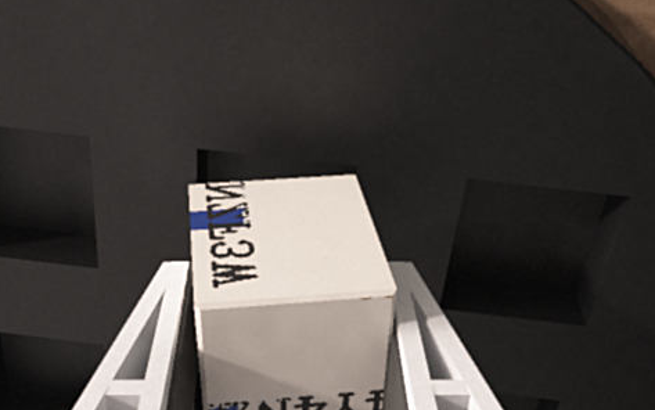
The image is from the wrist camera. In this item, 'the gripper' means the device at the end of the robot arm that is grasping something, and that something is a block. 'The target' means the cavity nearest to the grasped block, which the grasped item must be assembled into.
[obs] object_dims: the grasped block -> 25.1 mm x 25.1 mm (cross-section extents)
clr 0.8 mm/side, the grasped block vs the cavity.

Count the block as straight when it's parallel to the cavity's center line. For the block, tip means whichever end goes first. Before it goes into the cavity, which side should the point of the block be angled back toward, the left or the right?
It should be angled back toward the right.
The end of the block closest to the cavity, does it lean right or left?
It leans left.
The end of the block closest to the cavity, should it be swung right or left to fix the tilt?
It should be swung right.
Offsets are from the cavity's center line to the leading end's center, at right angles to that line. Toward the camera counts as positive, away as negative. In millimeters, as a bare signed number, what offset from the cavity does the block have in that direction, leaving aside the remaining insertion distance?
3.6
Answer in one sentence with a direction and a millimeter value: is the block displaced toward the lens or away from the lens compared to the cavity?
It is displaced 3.6 mm toward the lens.
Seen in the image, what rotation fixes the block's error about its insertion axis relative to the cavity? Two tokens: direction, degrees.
clockwise 4
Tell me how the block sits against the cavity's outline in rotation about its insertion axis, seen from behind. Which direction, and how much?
Counterclockwise, 4 degrees
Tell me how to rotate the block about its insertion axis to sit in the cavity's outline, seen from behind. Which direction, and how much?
Clockwise, 4 degrees
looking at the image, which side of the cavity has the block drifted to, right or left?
right
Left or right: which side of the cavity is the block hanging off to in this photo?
right
